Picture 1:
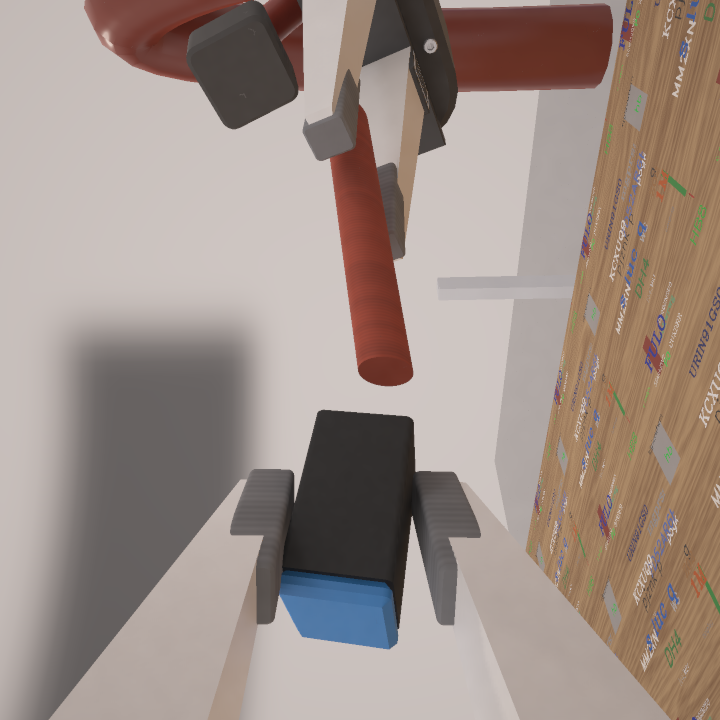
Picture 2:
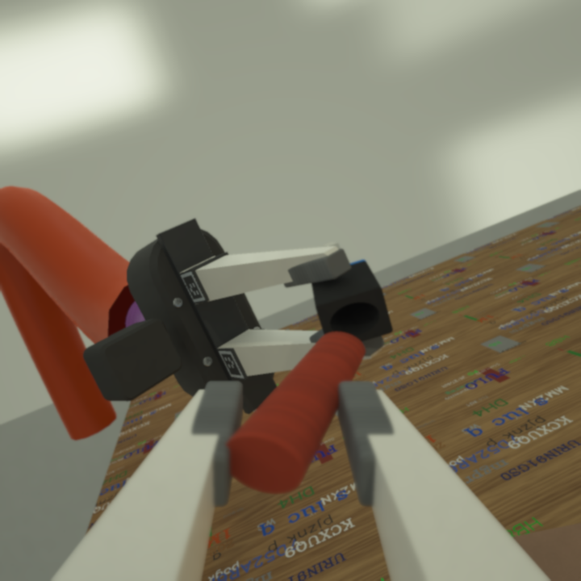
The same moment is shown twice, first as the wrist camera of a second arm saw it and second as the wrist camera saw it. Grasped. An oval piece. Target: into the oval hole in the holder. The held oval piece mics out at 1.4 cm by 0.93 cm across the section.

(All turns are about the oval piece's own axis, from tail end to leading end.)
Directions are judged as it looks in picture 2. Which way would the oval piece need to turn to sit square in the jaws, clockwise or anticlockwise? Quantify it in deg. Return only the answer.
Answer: Anticlockwise, 8°
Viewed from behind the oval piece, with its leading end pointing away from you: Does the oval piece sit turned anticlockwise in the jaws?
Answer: No
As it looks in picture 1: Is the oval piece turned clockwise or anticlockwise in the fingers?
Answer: Anticlockwise
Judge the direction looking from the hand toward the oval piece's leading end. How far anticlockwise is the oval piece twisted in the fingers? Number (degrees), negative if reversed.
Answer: -8
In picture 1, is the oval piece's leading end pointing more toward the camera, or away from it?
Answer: Toward
